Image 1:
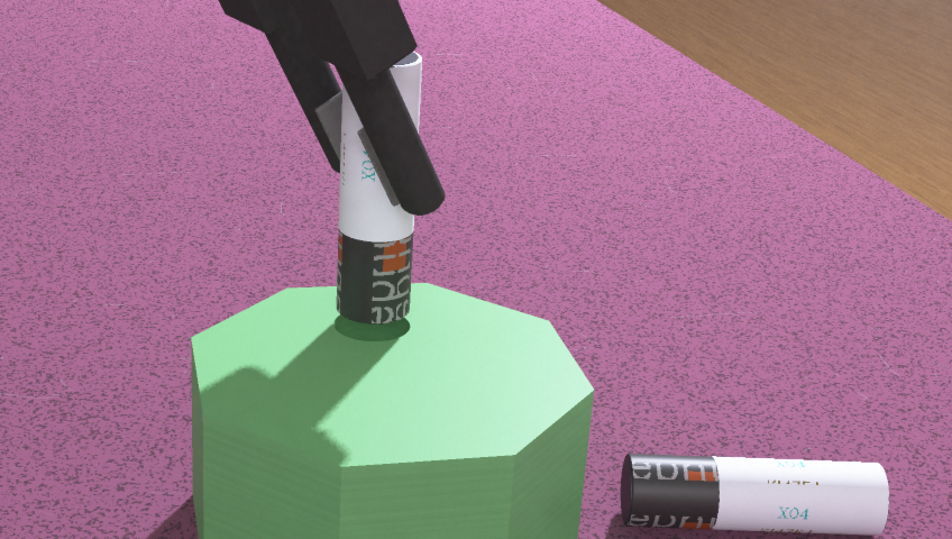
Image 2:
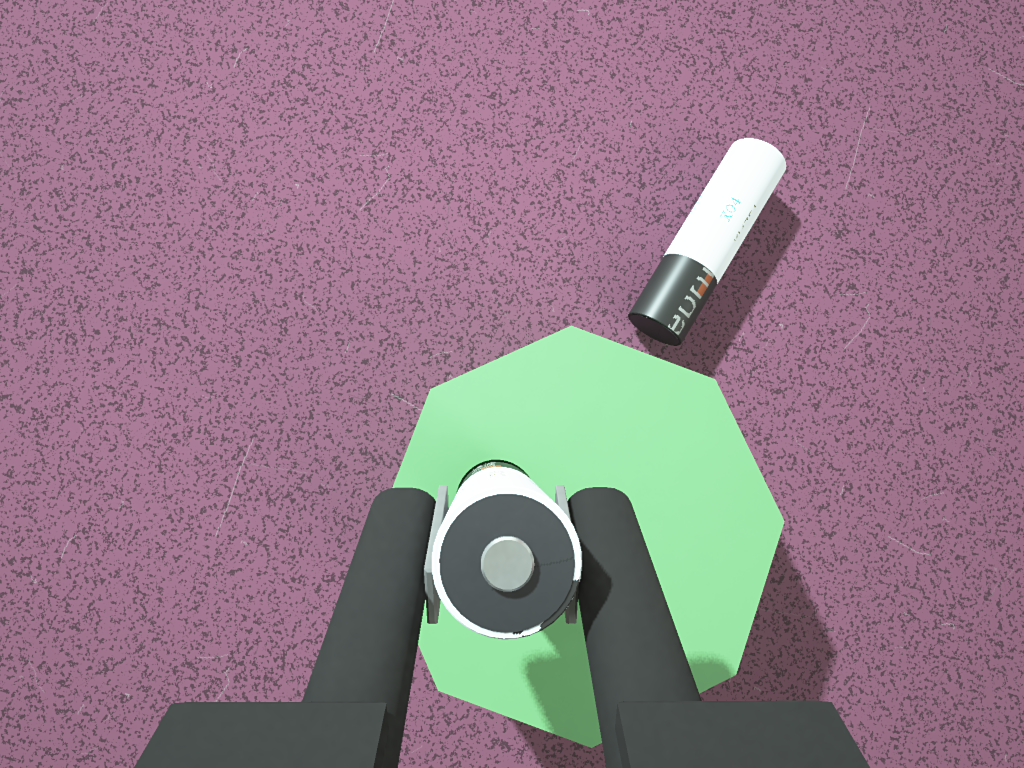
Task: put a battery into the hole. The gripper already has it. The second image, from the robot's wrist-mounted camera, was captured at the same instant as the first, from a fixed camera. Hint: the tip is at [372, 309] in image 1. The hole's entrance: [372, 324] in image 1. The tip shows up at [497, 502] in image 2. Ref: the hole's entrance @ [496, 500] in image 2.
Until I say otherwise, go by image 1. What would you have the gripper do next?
It's lined up and straight, so push it straight in.

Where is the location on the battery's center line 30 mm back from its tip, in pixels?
[377, 196]

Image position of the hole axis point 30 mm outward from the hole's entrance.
[376, 213]

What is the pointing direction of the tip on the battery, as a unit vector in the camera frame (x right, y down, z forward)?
[-0.06, 0.92, 0.39]

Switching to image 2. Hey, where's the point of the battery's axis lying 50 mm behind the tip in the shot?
[503, 540]

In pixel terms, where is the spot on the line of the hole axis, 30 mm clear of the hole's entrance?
[499, 517]

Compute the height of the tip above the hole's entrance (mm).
4 mm

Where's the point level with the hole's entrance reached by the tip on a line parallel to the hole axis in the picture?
[496, 500]

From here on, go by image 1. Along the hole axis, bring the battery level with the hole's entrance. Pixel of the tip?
[372, 324]
